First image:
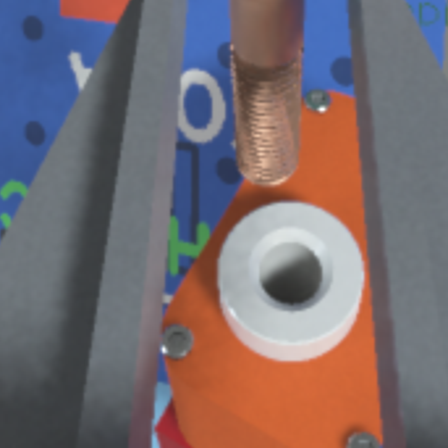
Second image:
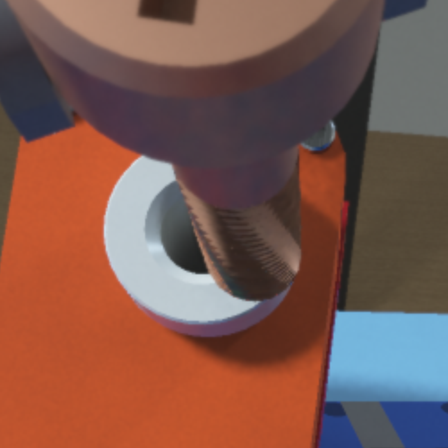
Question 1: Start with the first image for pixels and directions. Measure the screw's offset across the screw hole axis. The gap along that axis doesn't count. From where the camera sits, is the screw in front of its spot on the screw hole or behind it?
behind
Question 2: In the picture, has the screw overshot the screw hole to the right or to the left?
It has overshot to the left.
